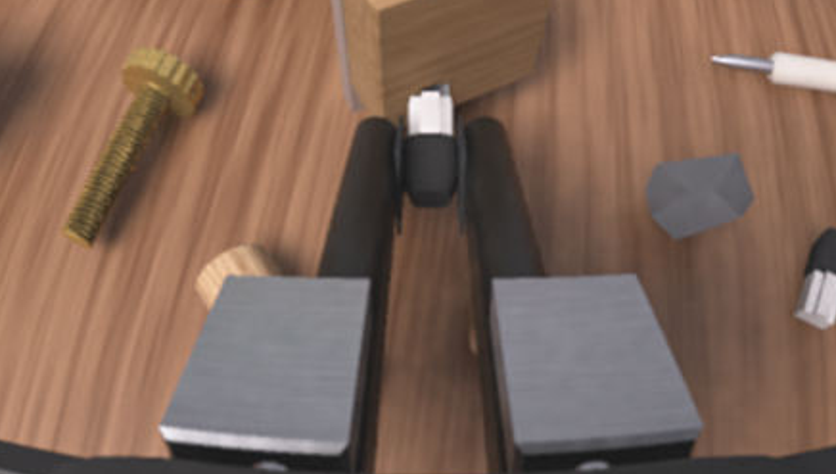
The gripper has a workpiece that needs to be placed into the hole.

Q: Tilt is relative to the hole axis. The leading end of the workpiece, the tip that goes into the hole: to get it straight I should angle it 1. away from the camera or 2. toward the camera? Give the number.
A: 2
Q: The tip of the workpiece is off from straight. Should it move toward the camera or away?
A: toward
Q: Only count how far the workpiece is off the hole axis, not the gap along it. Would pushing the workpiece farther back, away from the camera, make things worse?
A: No
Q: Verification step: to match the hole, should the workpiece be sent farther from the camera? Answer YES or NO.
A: YES
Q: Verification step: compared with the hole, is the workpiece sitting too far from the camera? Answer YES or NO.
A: NO
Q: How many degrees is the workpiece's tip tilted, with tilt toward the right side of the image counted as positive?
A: 23°
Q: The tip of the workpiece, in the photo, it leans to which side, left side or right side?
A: right
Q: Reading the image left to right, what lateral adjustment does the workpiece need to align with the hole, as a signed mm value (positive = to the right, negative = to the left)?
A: +1.1 mm
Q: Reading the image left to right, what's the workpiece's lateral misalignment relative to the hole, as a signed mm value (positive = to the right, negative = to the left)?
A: -1.1 mm
